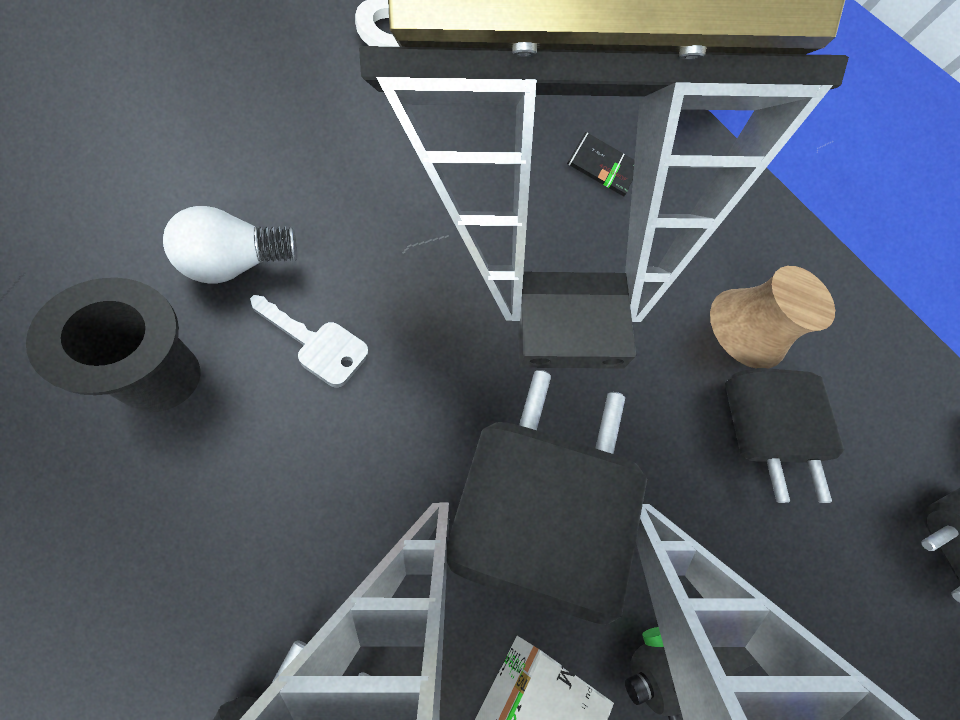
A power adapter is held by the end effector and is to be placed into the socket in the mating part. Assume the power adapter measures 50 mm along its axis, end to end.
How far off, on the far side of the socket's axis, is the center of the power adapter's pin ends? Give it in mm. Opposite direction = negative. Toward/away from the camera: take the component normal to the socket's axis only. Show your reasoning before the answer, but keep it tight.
Tip at (579, 383), socket at (576, 362)
Gap along the axis ≈ 6.3 mm
Pushed straight in, it lands at (578, 359)
Its miss has a component of 2.5 px nearer to the camera
Scale that way ≈ 1.3 px/mm
Offset = 2.5 / 1.3 = 1.9 mm
So: -1.9

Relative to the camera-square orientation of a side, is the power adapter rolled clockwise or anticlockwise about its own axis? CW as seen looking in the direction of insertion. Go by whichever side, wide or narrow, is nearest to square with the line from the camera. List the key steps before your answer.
Across its tip, its midline runs from (535, 370) to (625, 396)
Square to the camera, that would run from (534, 372) to (626, 394)
So it's rolled about 8° clockwise
So: Clockwise

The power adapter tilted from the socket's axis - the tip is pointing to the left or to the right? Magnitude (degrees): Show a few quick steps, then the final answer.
Tip at (579, 383)
50 mm back along its center line: (527, 594)
If it were straight, that would be at (596, 607)
The difference has a component of 68.0 px to the left
At about 4.7 px/mm, that's 68.0 / 4.7 = 14.5 mm
Its tail end leans asin(14.5 / 50) = 17° that way, so its tip points to the right
So: 17° right

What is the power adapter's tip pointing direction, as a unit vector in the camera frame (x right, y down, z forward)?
[0.30, -0.90, 0.31]

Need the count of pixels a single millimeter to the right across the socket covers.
3.9

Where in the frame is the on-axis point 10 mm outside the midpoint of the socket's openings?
(578, 399)
